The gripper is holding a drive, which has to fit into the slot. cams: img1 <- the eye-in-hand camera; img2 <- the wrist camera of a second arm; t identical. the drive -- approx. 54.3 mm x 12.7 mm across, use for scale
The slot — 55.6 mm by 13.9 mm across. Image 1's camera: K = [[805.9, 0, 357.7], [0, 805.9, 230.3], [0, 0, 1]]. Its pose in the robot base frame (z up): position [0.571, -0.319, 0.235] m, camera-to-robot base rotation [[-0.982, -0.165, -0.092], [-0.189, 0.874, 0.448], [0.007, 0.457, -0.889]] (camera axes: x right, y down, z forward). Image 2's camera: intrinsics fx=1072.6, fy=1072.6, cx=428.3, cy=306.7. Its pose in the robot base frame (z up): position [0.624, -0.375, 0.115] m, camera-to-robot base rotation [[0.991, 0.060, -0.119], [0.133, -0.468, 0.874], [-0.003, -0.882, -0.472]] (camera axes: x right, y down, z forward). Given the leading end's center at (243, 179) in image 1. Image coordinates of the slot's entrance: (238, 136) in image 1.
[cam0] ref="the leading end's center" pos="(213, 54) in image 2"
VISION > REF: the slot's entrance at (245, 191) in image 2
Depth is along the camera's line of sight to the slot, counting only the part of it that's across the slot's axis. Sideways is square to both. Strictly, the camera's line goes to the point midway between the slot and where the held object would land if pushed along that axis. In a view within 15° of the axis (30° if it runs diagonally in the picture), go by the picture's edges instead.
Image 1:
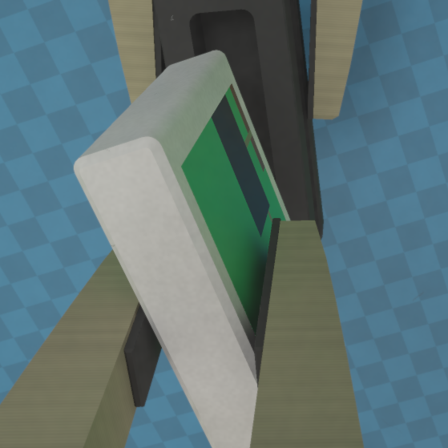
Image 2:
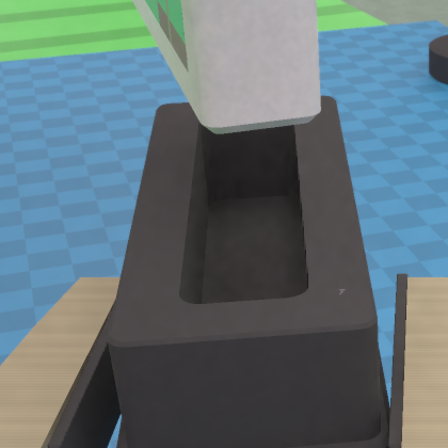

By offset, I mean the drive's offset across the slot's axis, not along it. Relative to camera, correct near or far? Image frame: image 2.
Near
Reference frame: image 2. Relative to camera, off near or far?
Far
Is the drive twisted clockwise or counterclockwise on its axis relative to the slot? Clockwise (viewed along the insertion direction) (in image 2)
Counterclockwise
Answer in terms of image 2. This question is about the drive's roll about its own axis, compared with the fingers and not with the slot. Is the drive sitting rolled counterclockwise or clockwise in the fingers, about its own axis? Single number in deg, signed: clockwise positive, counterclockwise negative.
-18
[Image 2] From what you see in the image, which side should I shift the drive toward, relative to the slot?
The right
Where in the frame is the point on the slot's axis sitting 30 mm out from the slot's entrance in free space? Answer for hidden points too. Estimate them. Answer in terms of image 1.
(219, 183)
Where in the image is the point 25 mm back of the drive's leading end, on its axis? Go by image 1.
(225, 228)
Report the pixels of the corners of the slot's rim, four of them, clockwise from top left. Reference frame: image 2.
(199, 116), (293, 111), (310, 296), (177, 305)
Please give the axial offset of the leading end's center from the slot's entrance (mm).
16.7
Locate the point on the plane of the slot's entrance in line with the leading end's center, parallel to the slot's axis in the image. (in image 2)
(226, 178)
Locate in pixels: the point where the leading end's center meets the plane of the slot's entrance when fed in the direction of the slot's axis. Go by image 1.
(252, 153)
